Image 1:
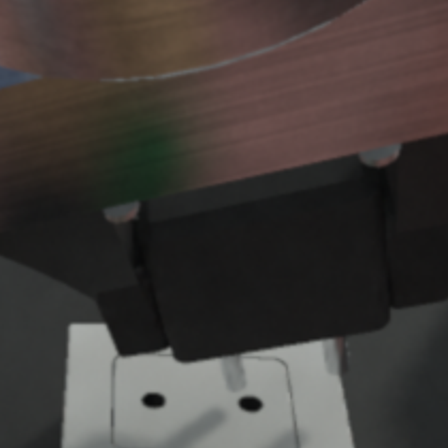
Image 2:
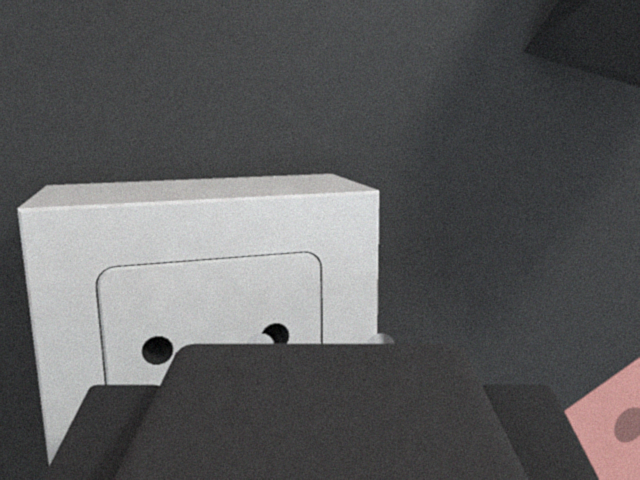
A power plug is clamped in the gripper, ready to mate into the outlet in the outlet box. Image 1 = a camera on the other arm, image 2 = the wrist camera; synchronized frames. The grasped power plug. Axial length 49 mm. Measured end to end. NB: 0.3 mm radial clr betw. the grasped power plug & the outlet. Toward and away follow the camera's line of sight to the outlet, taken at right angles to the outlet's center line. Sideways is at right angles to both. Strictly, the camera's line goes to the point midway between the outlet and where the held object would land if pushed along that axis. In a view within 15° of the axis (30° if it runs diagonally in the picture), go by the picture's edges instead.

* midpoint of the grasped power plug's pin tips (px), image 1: (286,377)
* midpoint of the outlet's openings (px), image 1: (201,402)
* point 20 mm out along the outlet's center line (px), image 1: (213,324)
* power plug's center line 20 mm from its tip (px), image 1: (273,303)
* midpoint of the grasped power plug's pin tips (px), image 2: (320,344)
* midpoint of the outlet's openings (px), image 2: (218,343)
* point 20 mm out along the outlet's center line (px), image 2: (235,400)
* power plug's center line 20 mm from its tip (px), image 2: (320,418)
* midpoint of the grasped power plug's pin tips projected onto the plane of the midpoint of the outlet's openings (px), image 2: (309,329)
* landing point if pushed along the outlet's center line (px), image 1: (280,402)
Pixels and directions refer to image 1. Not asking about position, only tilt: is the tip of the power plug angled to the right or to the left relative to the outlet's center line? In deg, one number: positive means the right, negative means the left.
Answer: 15
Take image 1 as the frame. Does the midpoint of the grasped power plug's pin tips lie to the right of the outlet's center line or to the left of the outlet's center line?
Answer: right
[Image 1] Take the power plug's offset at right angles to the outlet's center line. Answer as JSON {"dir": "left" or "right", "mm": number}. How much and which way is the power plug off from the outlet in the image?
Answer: {"dir": "right", "mm": 15}
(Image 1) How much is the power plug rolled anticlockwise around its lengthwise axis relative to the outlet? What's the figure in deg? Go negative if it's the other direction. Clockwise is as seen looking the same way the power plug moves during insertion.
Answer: 0
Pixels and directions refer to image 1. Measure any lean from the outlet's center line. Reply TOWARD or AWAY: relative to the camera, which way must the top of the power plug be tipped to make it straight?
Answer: AWAY
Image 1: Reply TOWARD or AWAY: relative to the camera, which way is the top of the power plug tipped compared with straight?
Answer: TOWARD
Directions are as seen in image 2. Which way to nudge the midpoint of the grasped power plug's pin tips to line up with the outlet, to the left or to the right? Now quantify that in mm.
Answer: 14 mm left
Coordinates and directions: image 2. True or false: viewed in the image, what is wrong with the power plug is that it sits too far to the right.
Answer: True
